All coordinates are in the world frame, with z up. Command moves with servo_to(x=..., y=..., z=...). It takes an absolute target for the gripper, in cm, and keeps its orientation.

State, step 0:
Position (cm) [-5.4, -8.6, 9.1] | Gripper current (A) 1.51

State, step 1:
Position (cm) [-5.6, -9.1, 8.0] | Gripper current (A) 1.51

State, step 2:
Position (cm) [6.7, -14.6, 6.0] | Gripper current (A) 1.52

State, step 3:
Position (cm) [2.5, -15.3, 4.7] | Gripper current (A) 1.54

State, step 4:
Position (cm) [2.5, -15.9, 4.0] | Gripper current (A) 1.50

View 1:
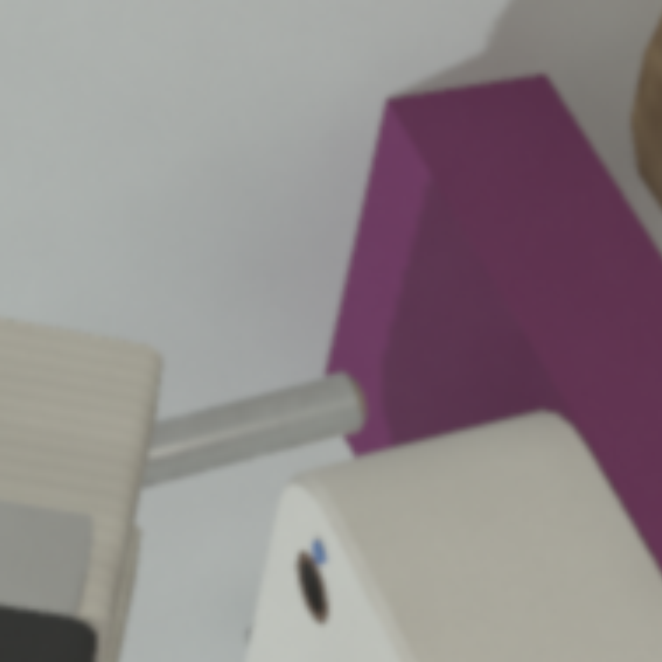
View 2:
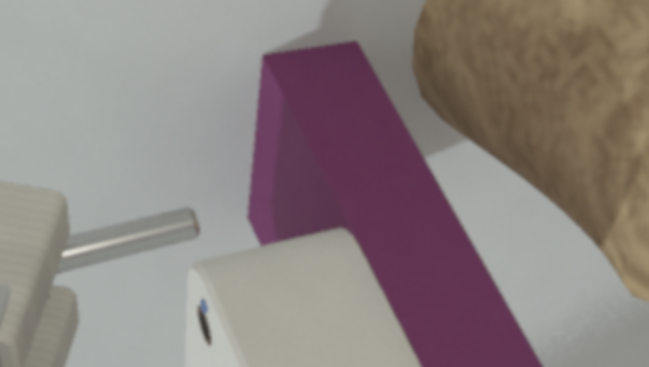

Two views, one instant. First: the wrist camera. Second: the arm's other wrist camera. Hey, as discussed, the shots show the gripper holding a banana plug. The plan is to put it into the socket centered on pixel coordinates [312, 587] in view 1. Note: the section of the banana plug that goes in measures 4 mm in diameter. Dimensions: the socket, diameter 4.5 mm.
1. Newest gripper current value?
1.50 A

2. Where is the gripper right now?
[2.5, -15.9, 4.0]

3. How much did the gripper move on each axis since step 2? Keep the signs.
[-4.2, -1.3, -2.0]
